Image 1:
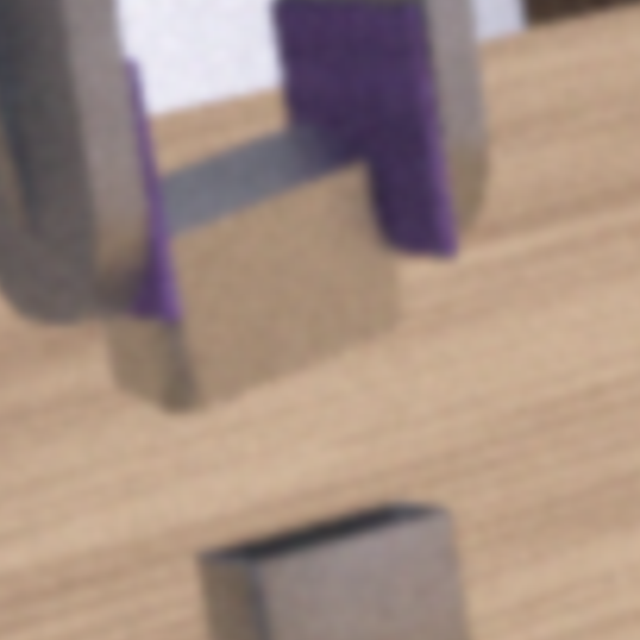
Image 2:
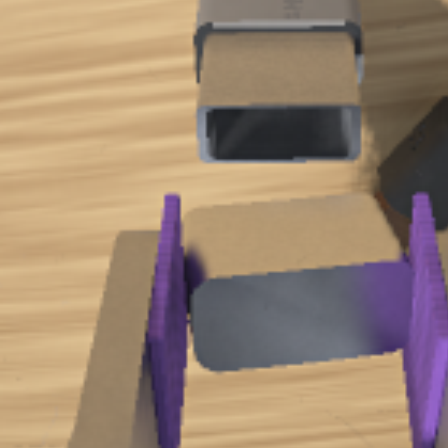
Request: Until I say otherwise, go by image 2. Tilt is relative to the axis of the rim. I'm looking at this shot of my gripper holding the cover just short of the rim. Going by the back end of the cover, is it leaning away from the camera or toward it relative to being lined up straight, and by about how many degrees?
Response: Toward the camera, 11°
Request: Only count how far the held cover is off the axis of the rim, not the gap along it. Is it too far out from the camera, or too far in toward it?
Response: Too far out from the camera, 5.1 mm.
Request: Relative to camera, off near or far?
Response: Far
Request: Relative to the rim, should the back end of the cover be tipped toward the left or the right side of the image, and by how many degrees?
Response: Toward the left side, 9 degrees
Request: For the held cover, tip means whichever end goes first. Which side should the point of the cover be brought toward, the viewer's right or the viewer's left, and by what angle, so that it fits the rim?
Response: The viewer's right, 9°
